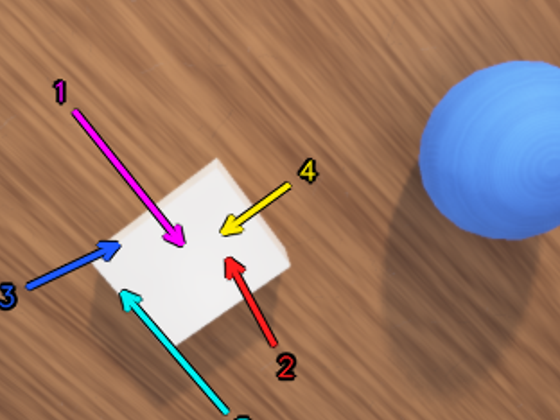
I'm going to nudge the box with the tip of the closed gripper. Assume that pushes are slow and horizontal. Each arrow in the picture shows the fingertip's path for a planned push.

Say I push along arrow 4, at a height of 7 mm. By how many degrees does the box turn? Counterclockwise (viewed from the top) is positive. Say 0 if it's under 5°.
0
